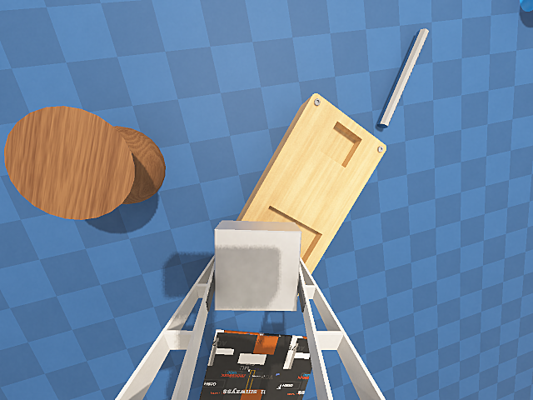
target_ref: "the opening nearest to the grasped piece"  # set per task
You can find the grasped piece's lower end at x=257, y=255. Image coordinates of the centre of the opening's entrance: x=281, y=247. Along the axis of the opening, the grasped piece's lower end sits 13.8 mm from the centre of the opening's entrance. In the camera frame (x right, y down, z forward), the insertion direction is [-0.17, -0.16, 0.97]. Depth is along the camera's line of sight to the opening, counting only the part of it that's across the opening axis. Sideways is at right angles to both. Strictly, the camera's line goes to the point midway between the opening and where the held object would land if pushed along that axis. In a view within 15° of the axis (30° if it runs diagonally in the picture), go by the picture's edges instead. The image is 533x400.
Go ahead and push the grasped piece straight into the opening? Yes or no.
No. Swing the grasped piece's tail end 6° right and 5° away from the camera, pivoting on its leading end. Turn it 28° clockwise, as seen from its tail end. Shift the grasped piece 18.7 mm right and 9.5 mm away from the camera. Then guide it straight in.
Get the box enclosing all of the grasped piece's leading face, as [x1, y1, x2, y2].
[222, 221, 293, 288]
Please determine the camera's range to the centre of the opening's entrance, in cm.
16.0 cm
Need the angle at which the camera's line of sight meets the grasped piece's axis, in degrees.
24°
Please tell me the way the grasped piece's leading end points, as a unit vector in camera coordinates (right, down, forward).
[-0.03, -0.13, 0.99]
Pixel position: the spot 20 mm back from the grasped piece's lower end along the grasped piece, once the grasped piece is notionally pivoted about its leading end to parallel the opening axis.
x=261, y=270
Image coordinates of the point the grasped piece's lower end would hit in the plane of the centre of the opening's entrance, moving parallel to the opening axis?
x=255, y=247
